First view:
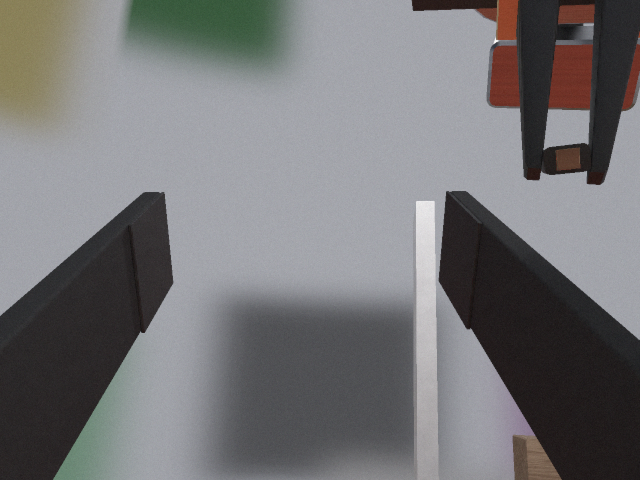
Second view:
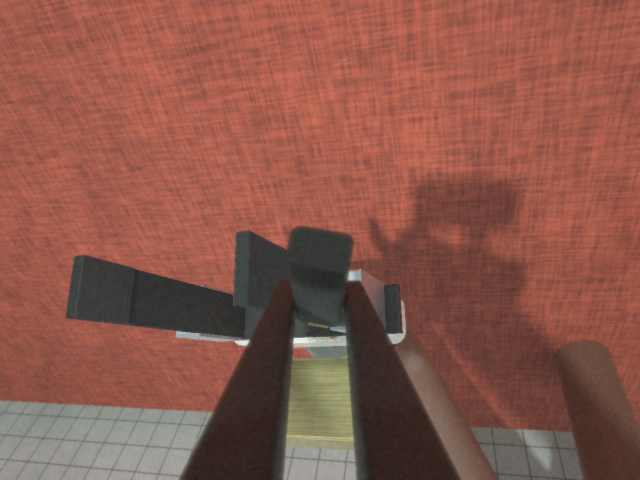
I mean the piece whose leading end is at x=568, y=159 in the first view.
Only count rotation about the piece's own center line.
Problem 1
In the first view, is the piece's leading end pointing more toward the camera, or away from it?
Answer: Toward
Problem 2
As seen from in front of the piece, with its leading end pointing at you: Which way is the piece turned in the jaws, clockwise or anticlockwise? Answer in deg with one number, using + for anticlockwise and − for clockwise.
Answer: 11
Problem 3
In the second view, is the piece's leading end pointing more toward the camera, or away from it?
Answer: Away
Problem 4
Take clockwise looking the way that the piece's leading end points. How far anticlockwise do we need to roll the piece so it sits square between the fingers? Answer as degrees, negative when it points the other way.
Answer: 11
